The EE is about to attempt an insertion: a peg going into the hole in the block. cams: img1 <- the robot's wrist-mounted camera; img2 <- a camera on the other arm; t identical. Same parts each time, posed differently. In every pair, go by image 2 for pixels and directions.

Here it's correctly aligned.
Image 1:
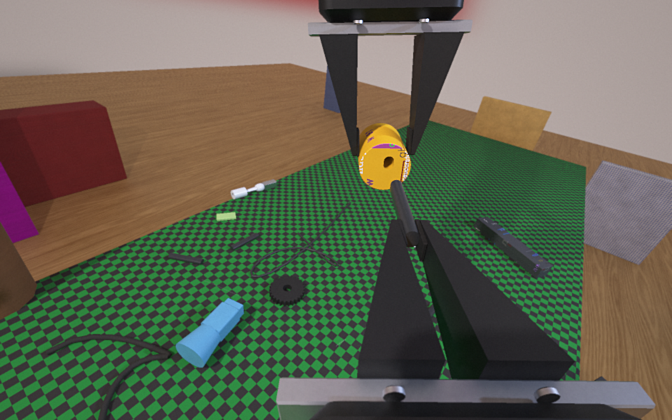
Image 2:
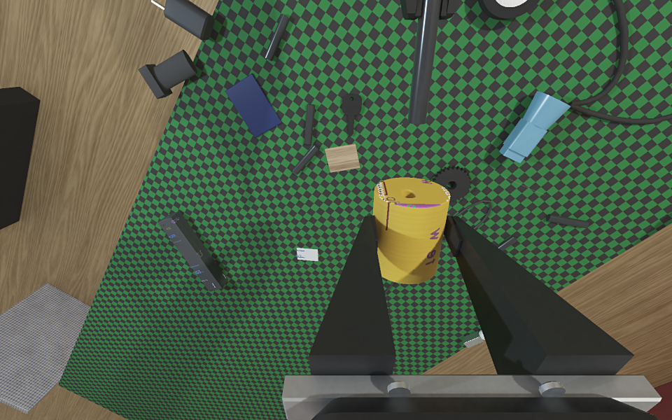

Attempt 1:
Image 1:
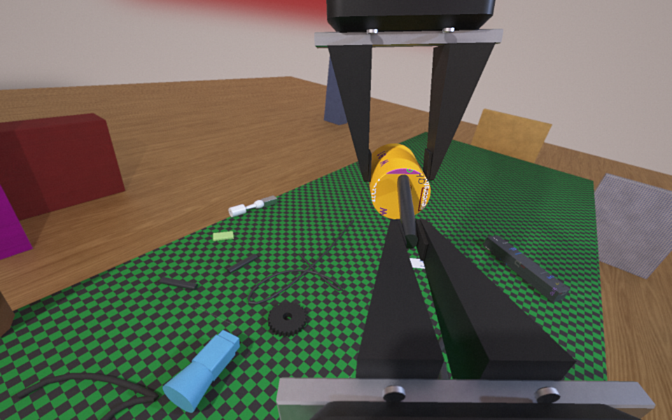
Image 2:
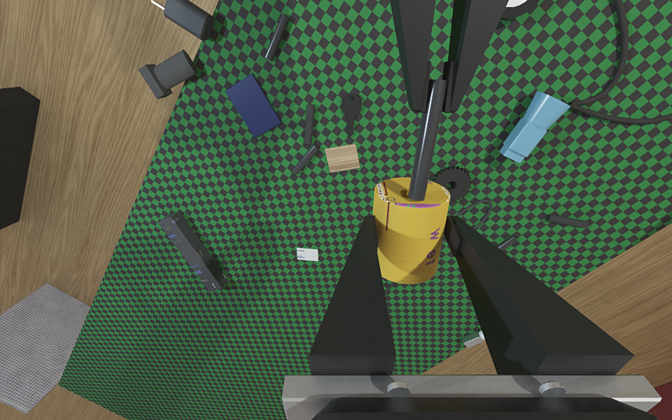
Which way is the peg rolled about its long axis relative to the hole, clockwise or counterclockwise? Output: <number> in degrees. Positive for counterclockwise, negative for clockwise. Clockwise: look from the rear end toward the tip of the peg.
0

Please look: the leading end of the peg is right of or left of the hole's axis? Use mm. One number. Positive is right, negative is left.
3

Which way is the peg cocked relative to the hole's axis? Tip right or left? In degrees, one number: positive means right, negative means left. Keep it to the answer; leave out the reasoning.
-3

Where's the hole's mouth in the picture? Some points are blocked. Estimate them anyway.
(408, 193)

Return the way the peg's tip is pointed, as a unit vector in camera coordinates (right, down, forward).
[-0.10, 0.94, 0.32]

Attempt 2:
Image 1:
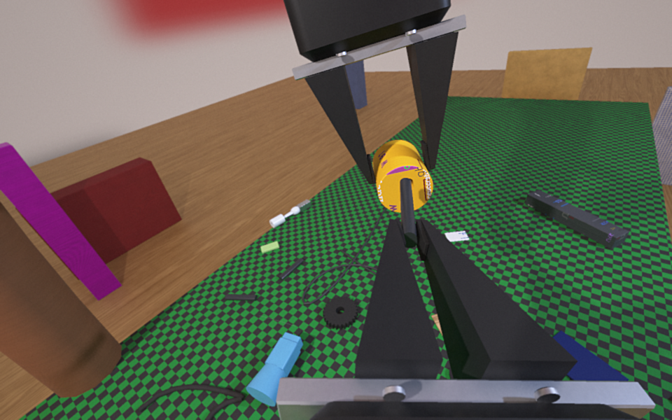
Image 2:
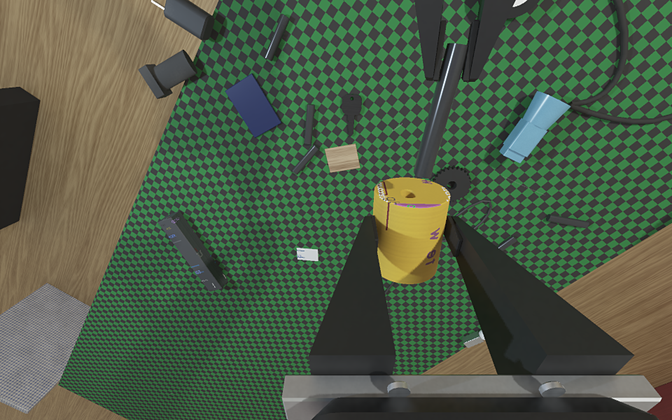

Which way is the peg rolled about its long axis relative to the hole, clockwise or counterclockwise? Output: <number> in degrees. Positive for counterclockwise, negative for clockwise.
-2

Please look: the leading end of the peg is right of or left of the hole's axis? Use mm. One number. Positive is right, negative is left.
4

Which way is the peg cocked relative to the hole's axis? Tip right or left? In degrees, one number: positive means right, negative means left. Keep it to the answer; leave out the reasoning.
-8

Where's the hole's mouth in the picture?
(408, 193)

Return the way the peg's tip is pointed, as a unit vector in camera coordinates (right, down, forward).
[-0.14, 0.88, 0.45]

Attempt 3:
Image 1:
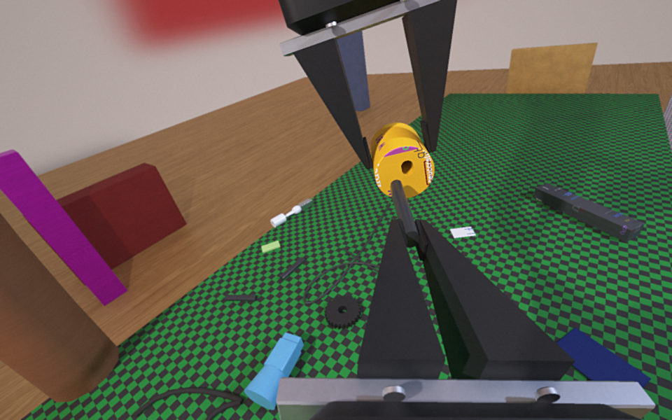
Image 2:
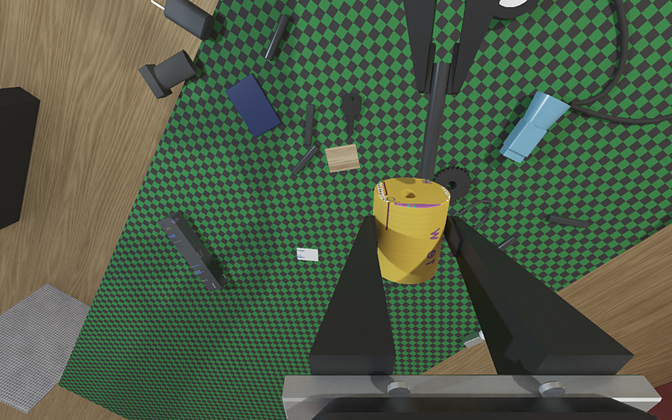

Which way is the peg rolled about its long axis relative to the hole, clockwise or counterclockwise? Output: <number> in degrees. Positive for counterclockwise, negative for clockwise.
-13

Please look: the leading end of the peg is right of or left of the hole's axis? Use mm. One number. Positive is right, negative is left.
6

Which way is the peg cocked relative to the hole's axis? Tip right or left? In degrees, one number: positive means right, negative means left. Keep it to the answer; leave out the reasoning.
0

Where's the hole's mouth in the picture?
(408, 193)

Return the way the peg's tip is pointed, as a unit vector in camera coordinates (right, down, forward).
[-0.01, 0.89, 0.45]

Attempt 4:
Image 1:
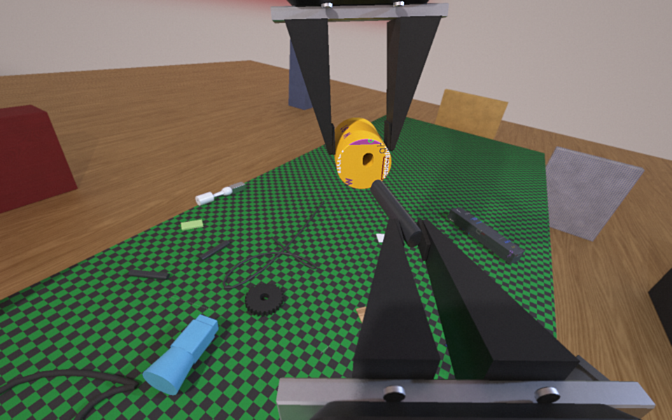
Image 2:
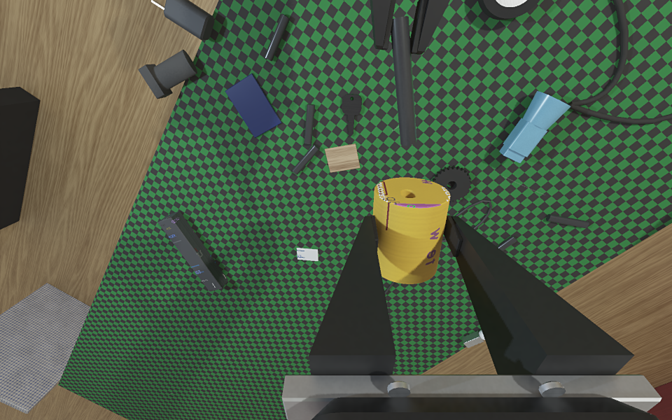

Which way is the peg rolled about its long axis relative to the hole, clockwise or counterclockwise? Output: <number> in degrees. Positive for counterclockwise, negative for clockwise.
-17

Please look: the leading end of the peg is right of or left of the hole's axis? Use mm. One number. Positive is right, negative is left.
-2

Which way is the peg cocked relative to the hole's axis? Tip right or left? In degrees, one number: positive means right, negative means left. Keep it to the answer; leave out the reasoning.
10

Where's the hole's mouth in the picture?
(408, 193)

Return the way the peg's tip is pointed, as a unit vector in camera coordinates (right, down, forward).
[0.17, 0.89, 0.43]

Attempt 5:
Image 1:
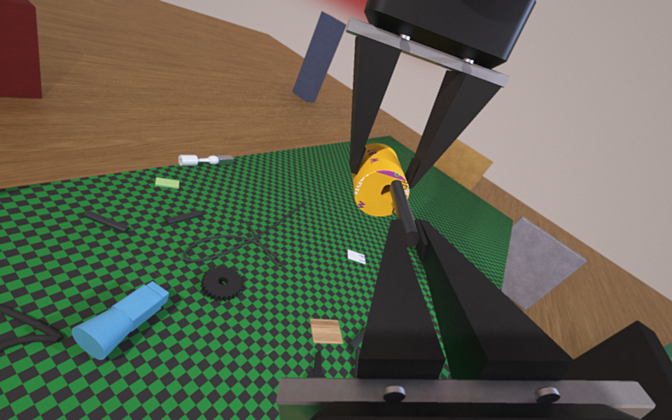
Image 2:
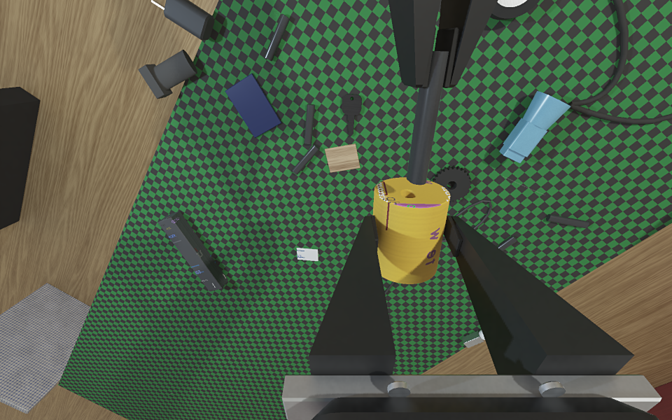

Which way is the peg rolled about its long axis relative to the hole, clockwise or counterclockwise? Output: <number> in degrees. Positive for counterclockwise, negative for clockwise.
16

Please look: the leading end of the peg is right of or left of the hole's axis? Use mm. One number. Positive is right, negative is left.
2

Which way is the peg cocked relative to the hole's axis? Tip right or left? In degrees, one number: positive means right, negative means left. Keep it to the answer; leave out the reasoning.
-2

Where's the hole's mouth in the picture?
(408, 193)

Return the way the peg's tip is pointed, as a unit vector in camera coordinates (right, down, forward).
[-0.03, 0.89, 0.46]
